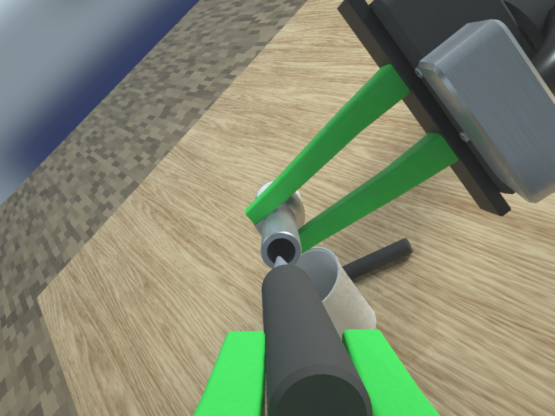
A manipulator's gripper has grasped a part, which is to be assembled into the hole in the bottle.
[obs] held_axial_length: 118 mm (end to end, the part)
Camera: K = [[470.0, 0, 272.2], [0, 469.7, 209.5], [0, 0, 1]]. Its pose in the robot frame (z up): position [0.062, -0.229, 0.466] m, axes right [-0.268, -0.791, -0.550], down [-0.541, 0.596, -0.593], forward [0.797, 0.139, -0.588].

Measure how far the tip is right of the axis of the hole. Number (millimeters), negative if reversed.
-1.0
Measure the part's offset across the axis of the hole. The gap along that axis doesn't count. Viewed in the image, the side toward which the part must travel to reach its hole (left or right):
Right
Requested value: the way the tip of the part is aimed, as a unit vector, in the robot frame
[0.85, 0.12, -0.52]
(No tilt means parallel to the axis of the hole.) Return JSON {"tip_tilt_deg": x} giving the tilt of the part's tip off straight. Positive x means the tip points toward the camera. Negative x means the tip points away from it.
{"tip_tilt_deg": -9}
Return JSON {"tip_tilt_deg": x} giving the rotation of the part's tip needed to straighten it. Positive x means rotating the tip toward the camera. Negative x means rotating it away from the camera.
{"tip_tilt_deg": 9}
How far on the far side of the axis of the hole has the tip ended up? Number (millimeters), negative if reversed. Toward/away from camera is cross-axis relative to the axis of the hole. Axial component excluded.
2.8
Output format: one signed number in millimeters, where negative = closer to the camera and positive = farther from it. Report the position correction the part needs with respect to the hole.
-2.8
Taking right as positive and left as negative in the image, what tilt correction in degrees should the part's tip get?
2°
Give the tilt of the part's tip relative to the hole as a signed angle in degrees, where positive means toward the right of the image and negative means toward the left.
-2°
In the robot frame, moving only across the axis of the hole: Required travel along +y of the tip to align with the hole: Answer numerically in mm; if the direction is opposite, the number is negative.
-2.4
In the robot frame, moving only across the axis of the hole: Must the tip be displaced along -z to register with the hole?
No
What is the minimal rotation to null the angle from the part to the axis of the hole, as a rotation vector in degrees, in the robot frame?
[-3, -6, -6]
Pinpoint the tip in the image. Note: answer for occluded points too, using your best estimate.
(279, 258)
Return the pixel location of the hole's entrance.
(281, 251)
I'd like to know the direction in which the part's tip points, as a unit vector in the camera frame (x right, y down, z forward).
[-0.04, -0.08, 1.00]
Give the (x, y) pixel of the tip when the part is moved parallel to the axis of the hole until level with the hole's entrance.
(278, 258)
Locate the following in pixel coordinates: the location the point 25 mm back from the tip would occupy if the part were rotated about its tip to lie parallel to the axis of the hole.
(280, 283)
